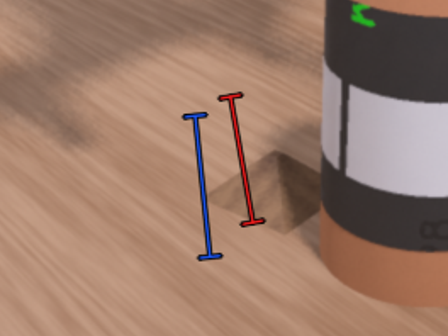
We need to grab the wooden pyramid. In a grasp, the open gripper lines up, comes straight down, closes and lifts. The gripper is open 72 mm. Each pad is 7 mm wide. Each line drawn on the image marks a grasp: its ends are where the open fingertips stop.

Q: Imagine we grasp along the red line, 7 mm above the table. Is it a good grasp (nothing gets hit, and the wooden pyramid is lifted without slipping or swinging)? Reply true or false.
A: false
